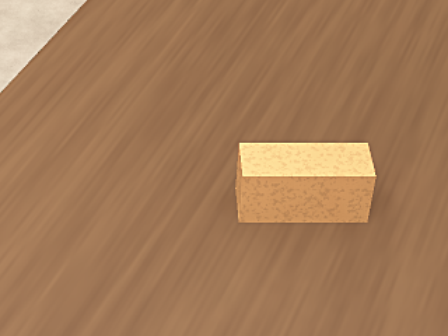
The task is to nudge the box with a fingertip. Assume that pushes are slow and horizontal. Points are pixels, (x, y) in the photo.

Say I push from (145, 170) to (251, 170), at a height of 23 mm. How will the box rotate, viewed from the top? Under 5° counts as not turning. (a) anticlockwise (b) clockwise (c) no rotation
c
